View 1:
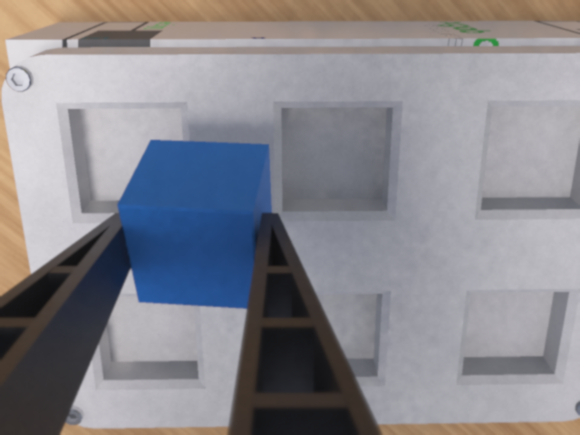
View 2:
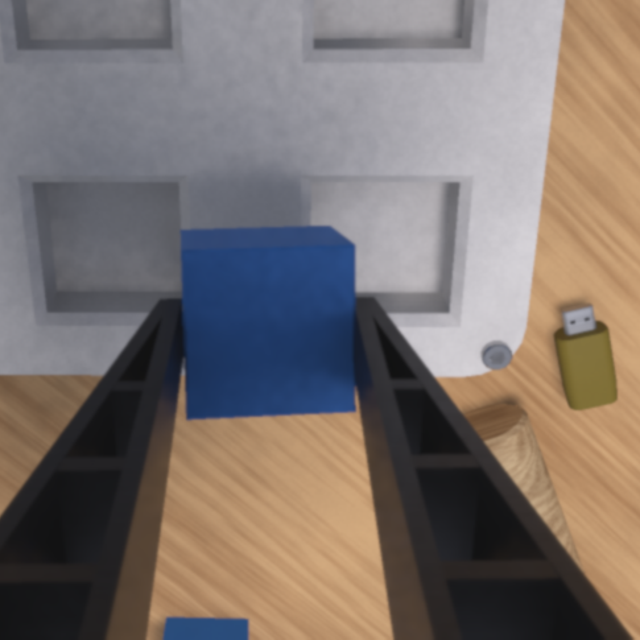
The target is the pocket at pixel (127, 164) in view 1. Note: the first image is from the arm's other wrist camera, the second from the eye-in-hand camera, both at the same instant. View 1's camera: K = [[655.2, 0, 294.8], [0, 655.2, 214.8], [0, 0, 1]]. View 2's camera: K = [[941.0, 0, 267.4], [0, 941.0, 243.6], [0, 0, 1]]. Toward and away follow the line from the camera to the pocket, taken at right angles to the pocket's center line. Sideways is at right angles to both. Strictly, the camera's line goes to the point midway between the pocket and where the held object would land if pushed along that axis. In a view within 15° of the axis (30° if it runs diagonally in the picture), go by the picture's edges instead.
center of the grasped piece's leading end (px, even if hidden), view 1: (214, 189)
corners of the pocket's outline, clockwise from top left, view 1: (65, 110), (179, 110), (186, 215), (79, 216)
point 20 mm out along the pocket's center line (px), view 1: (109, 191)
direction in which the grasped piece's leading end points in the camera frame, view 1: [0.09, -0.61, 0.79]
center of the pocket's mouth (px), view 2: (383, 253)
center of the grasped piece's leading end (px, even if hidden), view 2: (256, 300)
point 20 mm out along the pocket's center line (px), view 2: (394, 301)
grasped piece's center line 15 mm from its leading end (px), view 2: (264, 319)
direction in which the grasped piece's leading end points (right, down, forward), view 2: [-0.09, -0.14, 0.99]
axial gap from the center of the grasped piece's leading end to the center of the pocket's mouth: 19.6 mm
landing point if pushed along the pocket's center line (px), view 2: (259, 254)
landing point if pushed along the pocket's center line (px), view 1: (222, 163)
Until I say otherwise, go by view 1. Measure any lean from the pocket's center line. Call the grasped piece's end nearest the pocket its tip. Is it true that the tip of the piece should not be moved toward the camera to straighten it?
Yes
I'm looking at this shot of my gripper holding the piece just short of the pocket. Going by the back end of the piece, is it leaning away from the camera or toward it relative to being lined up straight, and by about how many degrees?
Away from the camera, 16.7°
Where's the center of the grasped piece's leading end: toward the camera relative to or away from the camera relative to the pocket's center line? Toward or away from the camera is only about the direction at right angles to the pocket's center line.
toward
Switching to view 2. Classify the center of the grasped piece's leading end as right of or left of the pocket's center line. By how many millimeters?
left, 23.9 mm
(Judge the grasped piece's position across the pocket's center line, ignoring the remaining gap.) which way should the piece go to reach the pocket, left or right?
right
